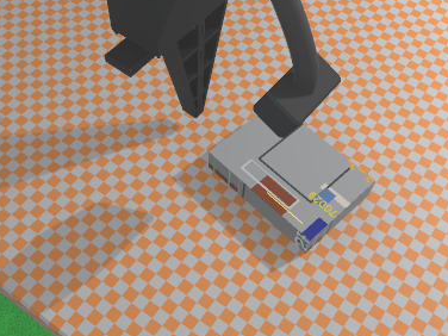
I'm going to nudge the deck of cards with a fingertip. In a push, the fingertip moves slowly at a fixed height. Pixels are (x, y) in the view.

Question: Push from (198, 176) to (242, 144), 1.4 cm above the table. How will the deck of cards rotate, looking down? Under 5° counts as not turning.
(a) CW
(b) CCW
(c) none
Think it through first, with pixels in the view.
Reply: In the view, it goes mostly right.
The center of mass is at (289, 173).
The push's line passes above the center of mass.
Pushing right, above the center of mass, turns it clockwise.
Answer: a
